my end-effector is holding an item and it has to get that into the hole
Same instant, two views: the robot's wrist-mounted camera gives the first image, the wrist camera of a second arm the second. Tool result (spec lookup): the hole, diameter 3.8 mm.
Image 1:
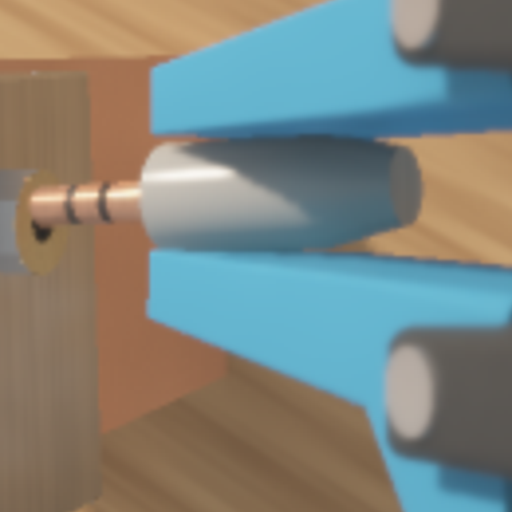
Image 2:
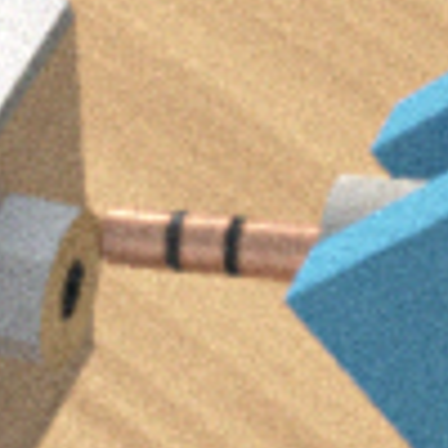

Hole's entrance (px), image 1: (42, 222)
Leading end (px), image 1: (37, 207)
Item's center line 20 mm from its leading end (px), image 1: (233, 195)
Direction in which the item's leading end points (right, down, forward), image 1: [-0.78, 0.05, 0.63]
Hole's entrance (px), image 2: (71, 289)
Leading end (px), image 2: (104, 234)
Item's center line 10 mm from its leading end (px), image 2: (269, 249)
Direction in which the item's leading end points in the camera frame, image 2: [-0.96, -0.07, 0.26]
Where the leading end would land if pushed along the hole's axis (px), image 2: (80, 229)
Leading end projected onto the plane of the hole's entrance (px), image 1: (23, 206)
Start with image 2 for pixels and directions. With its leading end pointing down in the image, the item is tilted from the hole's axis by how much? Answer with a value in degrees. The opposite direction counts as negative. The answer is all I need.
+7
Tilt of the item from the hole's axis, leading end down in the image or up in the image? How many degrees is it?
Down, 7°
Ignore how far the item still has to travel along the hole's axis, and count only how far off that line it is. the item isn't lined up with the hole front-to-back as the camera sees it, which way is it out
forward, toward the camera
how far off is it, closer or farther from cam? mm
closer, 1.0 mm
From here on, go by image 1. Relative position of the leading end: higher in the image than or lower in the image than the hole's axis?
Higher
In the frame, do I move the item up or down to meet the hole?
down
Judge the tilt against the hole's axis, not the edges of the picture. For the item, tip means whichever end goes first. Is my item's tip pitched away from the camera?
Yes.
